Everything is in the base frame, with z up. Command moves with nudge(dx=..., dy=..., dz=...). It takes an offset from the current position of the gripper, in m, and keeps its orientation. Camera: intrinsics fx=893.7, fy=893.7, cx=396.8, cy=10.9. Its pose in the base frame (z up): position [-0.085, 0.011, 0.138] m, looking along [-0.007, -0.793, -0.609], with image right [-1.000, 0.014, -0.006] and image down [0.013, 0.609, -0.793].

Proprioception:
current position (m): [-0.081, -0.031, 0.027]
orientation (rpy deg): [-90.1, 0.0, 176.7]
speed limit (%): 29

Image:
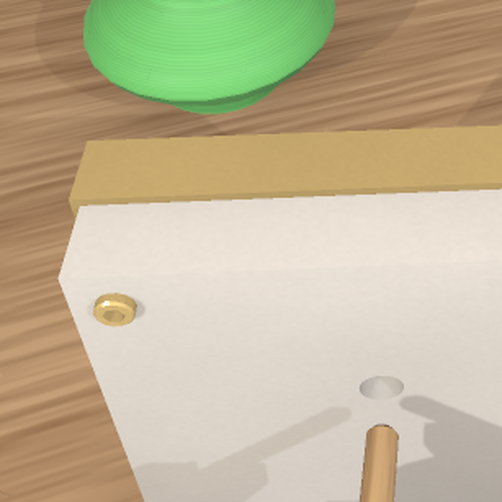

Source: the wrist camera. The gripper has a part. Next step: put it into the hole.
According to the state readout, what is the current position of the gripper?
[-0.081, -0.031, 0.027]
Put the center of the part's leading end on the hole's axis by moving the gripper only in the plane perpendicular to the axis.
nudge(dx=0.000, dy=0.000, dz=0.001)
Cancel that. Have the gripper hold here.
nudge(dx=0.000, dy=0.000, dz=0.000)
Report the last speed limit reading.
29%
